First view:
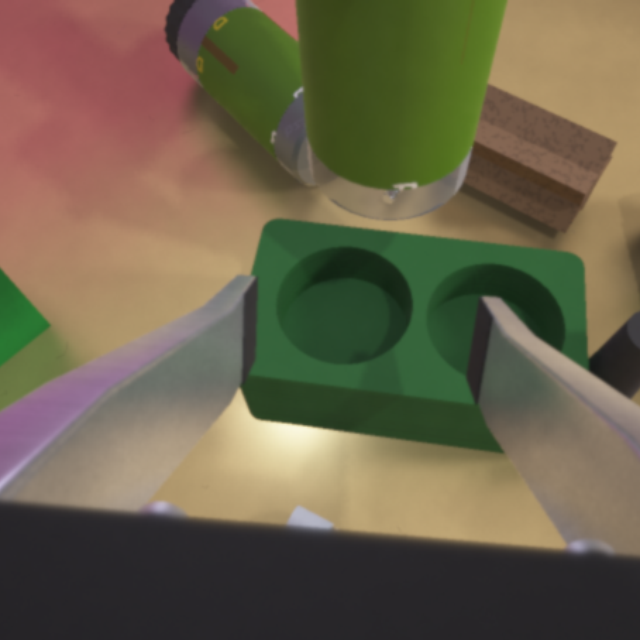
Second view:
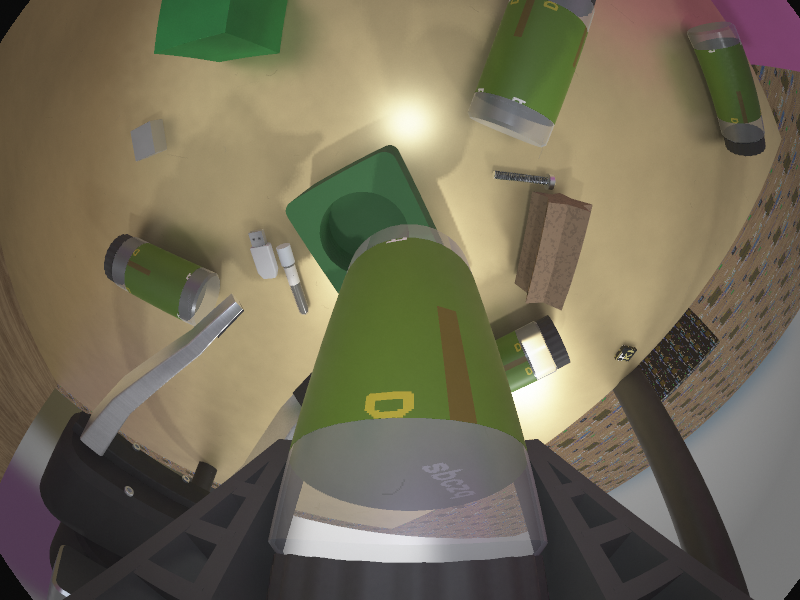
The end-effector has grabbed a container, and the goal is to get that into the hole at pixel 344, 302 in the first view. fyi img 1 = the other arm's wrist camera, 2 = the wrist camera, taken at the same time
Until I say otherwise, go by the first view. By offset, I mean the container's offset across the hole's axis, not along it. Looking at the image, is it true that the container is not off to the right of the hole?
No
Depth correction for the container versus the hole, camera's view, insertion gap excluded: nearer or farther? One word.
nearer
